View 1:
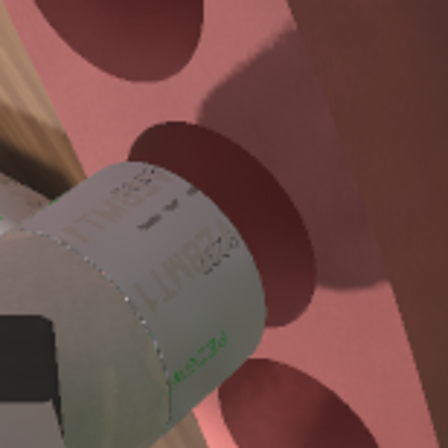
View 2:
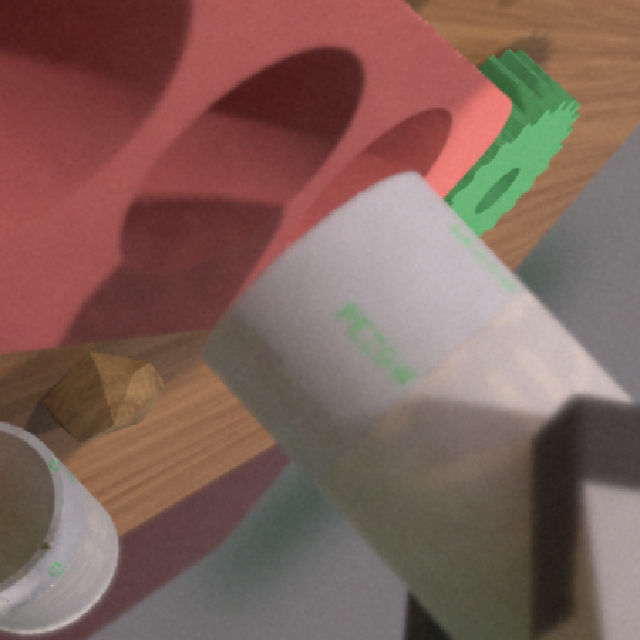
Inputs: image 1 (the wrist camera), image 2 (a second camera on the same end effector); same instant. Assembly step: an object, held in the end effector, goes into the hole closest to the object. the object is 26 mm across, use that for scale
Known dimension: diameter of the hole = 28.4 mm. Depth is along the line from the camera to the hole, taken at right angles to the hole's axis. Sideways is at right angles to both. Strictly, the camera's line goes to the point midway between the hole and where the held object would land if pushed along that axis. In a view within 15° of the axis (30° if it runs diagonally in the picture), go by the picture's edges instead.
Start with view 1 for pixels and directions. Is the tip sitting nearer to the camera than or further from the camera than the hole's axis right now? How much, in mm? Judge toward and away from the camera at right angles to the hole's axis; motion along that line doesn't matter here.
nearer, 3.6 mm
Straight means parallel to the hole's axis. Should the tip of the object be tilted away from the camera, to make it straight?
No
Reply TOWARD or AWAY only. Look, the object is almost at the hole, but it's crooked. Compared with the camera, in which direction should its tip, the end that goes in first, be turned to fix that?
TOWARD
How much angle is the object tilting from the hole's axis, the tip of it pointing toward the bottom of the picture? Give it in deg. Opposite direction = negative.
1.6
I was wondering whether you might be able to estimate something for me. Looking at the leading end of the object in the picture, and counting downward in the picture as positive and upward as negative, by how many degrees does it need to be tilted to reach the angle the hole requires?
-1.6°
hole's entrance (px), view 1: (216, 228)
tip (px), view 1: (169, 267)
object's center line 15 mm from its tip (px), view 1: (73, 342)
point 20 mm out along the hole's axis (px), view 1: (97, 329)
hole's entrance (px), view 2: (251, 164)
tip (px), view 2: (314, 265)
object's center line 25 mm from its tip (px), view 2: (496, 463)
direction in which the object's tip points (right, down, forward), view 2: [-0.69, -0.72, 0.07]
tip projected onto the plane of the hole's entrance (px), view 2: (239, 190)
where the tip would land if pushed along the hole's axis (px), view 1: (229, 216)
